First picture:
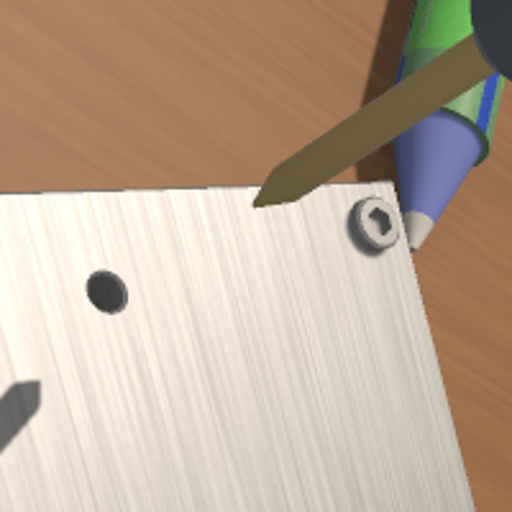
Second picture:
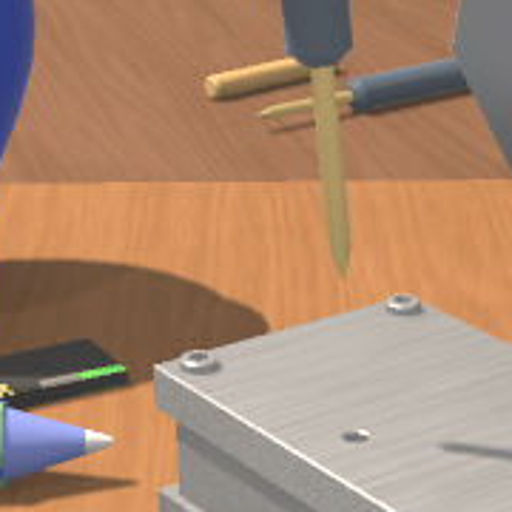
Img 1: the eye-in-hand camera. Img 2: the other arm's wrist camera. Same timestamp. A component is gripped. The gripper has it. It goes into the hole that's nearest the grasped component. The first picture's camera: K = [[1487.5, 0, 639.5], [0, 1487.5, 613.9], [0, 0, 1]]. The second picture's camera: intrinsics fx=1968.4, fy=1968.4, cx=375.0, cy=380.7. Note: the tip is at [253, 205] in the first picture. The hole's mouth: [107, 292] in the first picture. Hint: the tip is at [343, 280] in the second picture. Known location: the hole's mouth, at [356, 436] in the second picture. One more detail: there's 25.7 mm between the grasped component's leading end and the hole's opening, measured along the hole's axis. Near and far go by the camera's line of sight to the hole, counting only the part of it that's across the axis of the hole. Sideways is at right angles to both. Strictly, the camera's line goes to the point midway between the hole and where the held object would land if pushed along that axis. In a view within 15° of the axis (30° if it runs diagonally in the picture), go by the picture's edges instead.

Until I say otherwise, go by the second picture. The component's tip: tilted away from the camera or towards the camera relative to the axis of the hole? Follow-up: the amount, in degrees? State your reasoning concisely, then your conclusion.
Tip at [343, 280]
30 mm back along its center line: [323, 86]
If it were straight, that would be at [343, 84]
The difference has a component of 0.8 px towards the camera
At about 1.91 px/mm, that's 0.8 / 1.91 = 0.4 mm
Its back end leans asin(0.4 / 30) = 1° that way, so its tip points away from the camera
Answer: away, 1°

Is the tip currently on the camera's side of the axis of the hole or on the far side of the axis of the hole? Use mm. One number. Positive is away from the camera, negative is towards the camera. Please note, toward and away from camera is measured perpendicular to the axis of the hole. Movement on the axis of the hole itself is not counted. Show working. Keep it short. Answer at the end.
The second picture: tip at [343, 280], hole at [356, 436]
The first picture: tip at [253, 205], hole at [107, 292]
Let g be the gap along the axis, d the offset away from the second picture's camera, and s the offset to the right in the second picture
s ≈ -2.1 mm
In the second picture it looks 23.3 mm out along the axis: 0.9 g + 0.43 d = 23.3
In the first picture it looks -0.8 mm across the axis (down is positive): 0.83 d + 0.56 s = -0.8
Solving: g = 25.7 mm, d = 0.5 mm
Answer: 0.5

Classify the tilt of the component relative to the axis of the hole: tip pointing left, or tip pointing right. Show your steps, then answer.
Tip at [343, 280]
30 mm back along its center line: [323, 86]
If it were straight, that would be at [343, 84]
The difference has a component of 20.4 px left
At about 7.0 px/mm, that's 20.4 / 7.0 = 2.9 mm
Its back end leans asin(2.9 / 30) = 6° that way, so its tip points right
Answer: right
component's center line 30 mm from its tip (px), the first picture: [469, 62]
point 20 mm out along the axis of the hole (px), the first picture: [210, 238]
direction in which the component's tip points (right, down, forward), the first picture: [-0.73, 0.20, 0.65]
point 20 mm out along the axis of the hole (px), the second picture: [356, 316]
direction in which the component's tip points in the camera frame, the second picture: [0.09, 0.90, 0.42]
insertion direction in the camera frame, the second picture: [-0.01, 0.91, 0.41]
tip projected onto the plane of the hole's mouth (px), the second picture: [342, 435]
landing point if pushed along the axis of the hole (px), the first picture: [117, 277]

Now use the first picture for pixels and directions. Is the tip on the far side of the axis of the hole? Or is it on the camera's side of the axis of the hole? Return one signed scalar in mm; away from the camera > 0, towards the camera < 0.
2.0

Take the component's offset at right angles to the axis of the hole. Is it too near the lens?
No
